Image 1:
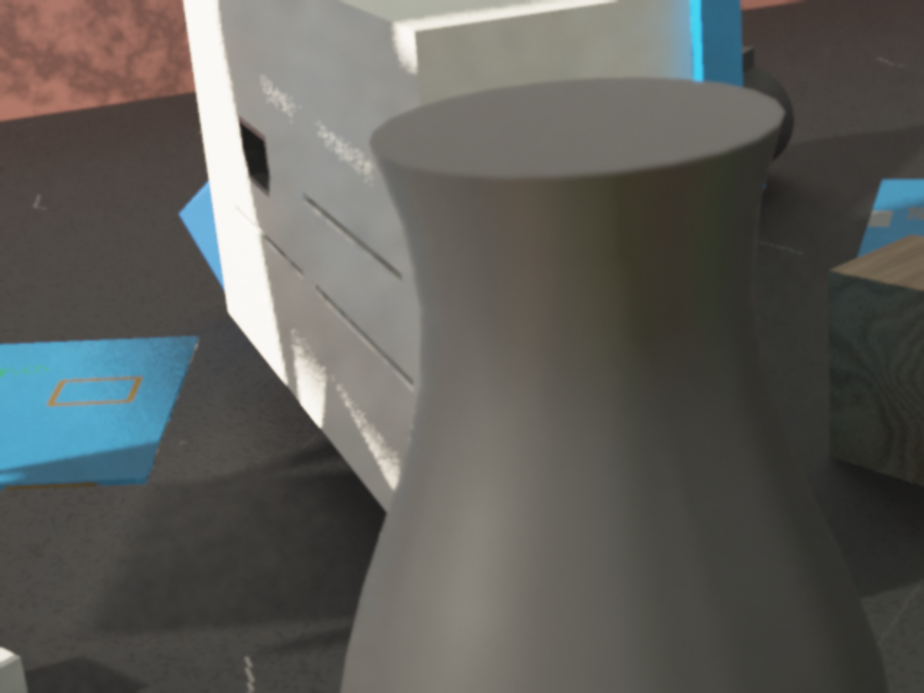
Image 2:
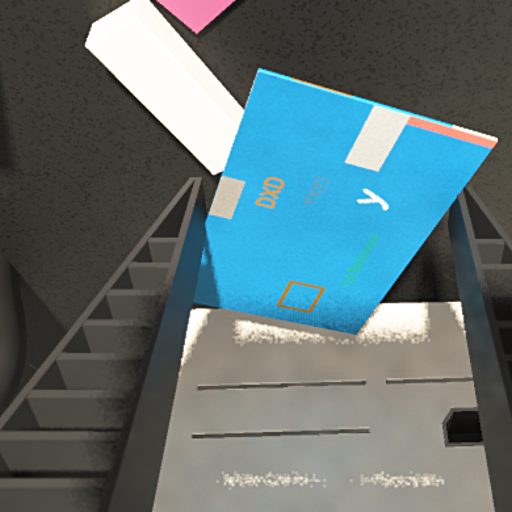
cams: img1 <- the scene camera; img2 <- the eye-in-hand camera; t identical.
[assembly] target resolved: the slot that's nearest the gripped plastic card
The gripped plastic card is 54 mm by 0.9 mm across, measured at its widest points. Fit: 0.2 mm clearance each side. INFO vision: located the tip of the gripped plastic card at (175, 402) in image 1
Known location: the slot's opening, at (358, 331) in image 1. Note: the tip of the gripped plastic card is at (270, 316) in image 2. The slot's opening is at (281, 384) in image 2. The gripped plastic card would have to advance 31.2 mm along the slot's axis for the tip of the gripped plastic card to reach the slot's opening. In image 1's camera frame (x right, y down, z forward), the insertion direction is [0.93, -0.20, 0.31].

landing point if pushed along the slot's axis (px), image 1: (364, 362)
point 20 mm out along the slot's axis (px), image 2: (277, 351)
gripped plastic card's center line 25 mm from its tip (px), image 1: (16, 409)
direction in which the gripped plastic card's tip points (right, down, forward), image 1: [1.00, -0.04, 0.00]
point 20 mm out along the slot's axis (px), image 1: (238, 356)

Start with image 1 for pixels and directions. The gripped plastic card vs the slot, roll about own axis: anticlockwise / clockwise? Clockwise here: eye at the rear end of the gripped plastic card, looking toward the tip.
clockwise

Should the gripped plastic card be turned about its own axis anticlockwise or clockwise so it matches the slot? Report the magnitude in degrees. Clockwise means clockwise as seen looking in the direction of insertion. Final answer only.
anticlockwise, 2 degrees

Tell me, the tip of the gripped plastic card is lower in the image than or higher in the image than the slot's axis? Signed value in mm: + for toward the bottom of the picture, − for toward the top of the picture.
5.2

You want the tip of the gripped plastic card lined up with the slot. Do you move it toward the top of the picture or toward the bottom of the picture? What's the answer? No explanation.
up

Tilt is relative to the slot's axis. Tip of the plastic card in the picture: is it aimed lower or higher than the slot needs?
lower

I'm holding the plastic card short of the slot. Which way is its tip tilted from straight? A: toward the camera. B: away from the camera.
A

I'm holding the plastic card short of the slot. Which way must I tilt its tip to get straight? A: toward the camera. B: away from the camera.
B
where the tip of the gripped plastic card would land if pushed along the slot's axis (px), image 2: (277, 371)
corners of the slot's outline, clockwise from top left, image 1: (314, 284), (409, 379), (410, 387), (315, 291)
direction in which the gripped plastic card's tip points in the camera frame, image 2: [-0.35, 0.61, 0.71]

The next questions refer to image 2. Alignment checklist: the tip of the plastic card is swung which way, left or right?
left

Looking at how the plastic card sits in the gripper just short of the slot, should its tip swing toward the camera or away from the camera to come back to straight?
Its tip should swing 5° toward the camera.

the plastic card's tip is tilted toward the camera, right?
no
